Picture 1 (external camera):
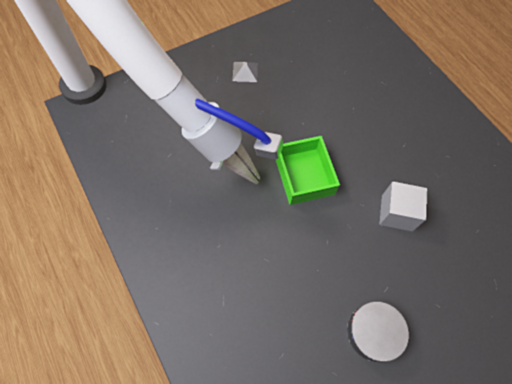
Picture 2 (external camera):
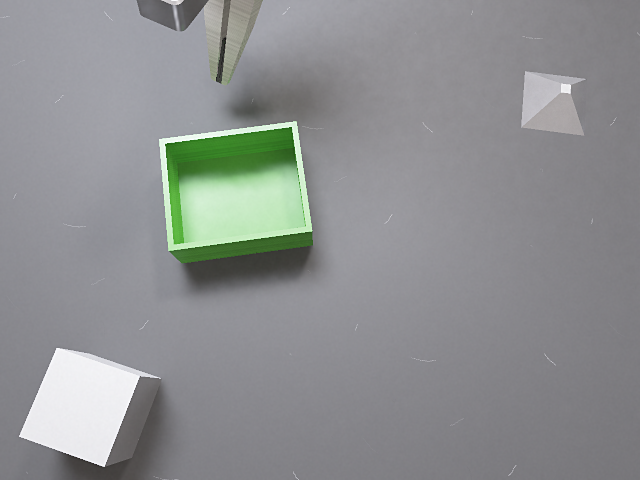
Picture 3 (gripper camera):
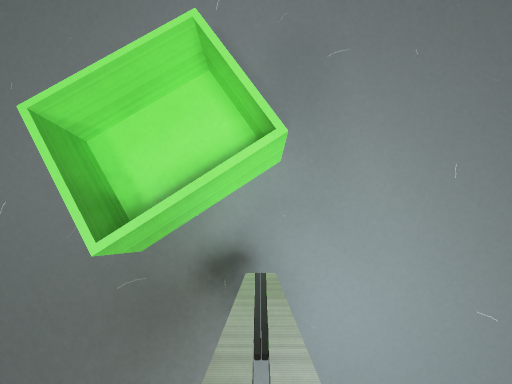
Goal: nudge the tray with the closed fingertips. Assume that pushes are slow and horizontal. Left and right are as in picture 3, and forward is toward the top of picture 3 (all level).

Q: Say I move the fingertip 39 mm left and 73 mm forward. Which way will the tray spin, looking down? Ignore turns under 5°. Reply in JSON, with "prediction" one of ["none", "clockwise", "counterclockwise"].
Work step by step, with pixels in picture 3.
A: The push goes from [260, 275] to [187, 132].
In picture 3, it goes mostly up.
The center of mass is at [170, 141]. Projected to the push's height, it's at [161, 131].
The push's line passes right of the center of mass.
Pushing up, right of the center of mass, turns it counterclockwise.
Answer: {"prediction": "counterclockwise"}

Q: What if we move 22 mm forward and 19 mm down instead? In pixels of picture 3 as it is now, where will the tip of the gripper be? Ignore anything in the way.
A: [260, 229]

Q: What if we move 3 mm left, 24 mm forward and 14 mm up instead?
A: [254, 222]
